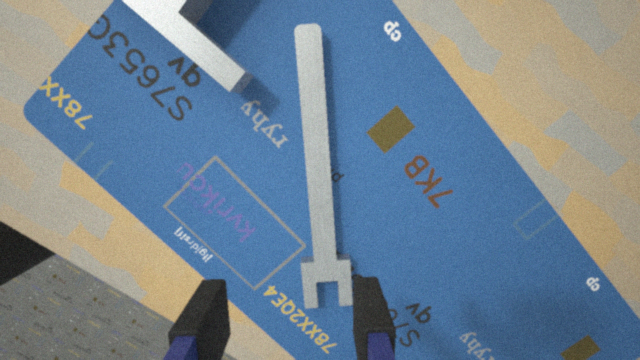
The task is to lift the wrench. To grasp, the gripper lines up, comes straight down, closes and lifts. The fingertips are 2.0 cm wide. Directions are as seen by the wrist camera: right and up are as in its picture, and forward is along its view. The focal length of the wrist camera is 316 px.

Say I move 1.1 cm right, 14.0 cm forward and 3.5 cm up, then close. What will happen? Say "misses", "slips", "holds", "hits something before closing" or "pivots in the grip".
misses

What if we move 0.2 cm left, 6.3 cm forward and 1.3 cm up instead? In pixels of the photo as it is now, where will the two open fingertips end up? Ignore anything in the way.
(258, 239) and (338, 237)

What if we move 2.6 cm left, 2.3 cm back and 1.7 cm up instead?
(112, 279) and (269, 276)

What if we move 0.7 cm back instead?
(222, 315) and (355, 313)

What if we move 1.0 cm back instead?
(220, 319) and (356, 317)
